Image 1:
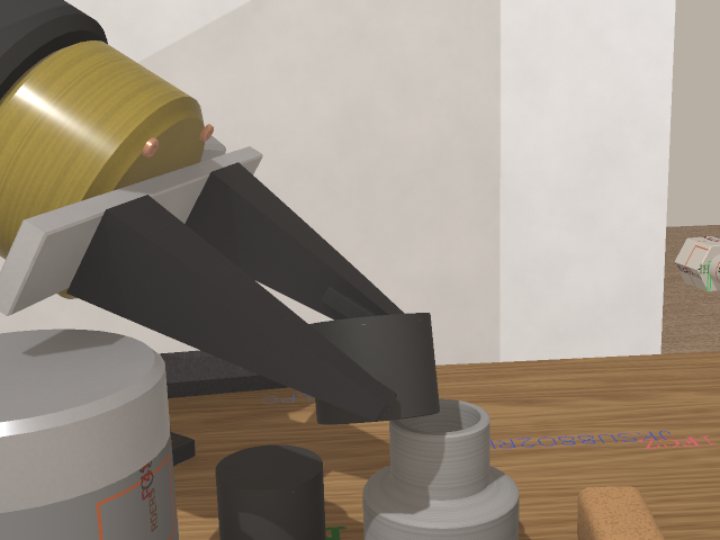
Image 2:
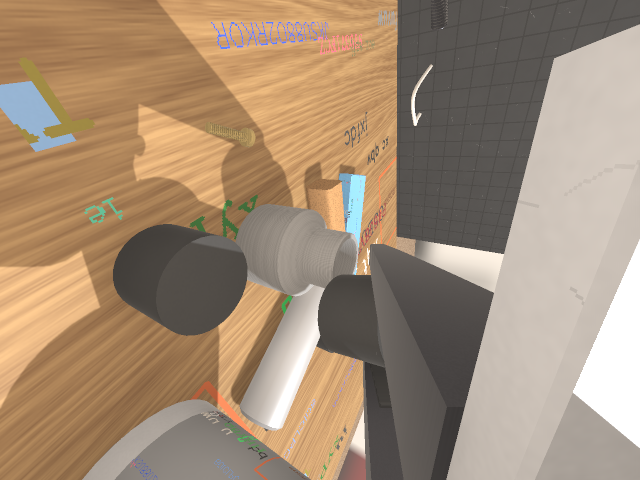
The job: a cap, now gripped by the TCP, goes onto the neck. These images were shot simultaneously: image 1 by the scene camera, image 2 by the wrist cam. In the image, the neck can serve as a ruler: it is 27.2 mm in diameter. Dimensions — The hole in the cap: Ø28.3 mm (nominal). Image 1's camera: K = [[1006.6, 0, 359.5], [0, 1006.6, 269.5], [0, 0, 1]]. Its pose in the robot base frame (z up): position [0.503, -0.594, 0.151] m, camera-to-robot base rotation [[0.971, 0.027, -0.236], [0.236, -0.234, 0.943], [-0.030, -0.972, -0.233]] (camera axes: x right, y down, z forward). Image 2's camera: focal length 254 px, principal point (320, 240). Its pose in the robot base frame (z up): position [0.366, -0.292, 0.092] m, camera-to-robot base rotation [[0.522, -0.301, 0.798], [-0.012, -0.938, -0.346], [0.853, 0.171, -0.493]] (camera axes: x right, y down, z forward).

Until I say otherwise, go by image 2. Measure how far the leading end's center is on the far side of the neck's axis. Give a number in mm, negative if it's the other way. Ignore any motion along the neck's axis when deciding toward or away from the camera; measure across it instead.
-2.0
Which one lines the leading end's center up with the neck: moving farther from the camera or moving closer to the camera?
farther
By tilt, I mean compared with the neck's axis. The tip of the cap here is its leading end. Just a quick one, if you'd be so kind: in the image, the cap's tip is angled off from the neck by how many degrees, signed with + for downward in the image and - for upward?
+10°
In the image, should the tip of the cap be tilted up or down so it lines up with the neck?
up
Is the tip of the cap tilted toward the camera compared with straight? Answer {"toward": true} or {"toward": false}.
{"toward": false}
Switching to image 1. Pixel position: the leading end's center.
(378, 417)
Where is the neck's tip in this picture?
(439, 416)
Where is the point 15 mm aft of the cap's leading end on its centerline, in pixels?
(373, 359)
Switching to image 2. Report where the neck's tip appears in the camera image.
(346, 262)
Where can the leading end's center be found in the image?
(343, 312)
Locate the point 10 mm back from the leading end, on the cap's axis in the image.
(363, 315)
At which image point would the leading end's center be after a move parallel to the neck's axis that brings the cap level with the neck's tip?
(332, 308)
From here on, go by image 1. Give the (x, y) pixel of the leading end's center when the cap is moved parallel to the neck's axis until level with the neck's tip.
(379, 436)
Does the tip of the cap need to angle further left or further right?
Further left
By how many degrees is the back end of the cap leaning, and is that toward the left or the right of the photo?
4°, toward the left.
